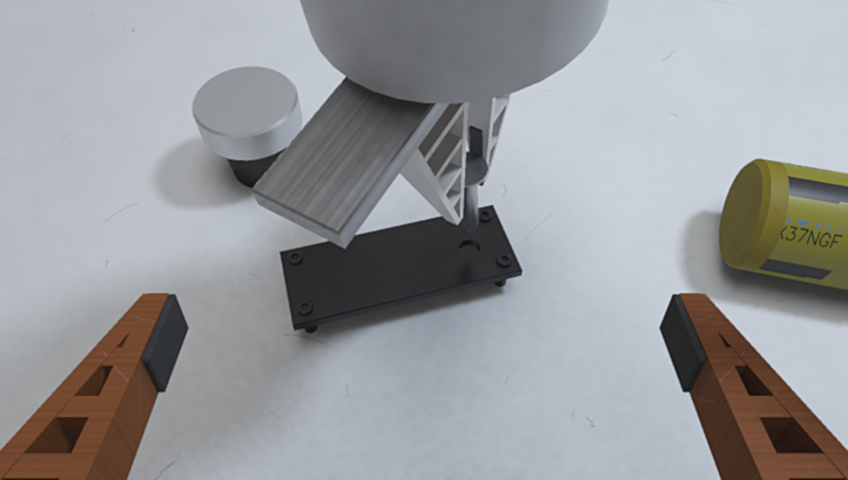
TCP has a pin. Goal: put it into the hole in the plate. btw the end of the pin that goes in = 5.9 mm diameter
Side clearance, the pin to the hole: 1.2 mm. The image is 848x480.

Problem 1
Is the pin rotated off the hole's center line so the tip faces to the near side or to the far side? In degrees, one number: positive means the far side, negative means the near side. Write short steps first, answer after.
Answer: If it were straight, the pin would be seen about 36° from end-on
It's seen about 30° from end-on
Its rear end leans 36 - 30 = 6° to the near side, so its tip points to the far side
So: 6
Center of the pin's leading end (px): (471, 234)
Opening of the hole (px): (469, 248)
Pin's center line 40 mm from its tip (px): (467, 171)
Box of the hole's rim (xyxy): [458, 239, 480, 257]
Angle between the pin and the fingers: 0 degrees
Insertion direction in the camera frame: [-0.01, 0.58, 0.81]
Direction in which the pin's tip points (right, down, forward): [0.10, 0.49, 0.87]
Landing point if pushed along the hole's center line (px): (469, 248)
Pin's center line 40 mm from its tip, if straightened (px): (480, 160)
